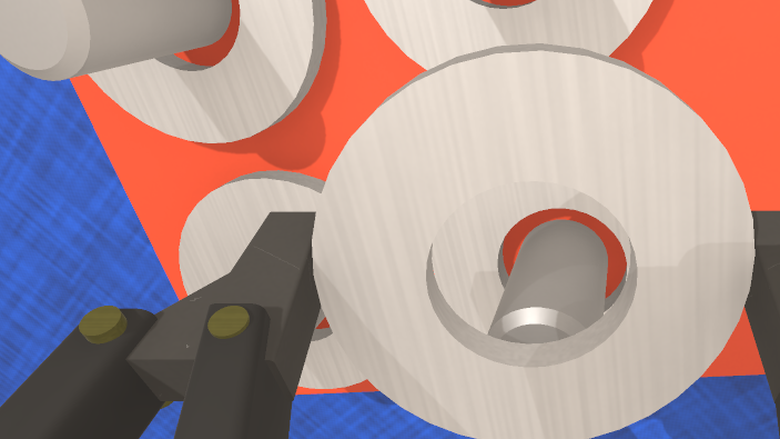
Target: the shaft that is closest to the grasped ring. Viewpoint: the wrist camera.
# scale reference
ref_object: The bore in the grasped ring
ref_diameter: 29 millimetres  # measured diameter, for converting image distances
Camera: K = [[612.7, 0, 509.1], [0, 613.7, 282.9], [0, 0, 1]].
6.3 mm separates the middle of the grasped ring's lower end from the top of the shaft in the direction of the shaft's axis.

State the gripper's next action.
Swing the grasped ring's tail end 8.8 deg left, pivoting on its leading end. Shift the grasped ring 5.5 mm right and 22.2 mm away from the camera. Then guide it straight on.
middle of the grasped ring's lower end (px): (530, 261)
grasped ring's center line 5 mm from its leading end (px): (531, 278)
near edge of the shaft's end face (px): (550, 325)
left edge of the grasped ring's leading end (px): (325, 221)
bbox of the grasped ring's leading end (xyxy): [326, 43, 739, 419]
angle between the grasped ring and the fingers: 19.0 deg
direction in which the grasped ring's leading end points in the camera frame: [0.02, -0.48, 0.87]
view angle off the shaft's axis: 36.9 deg
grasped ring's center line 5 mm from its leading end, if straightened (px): (525, 277)
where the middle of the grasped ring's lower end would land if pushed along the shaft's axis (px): (536, 243)
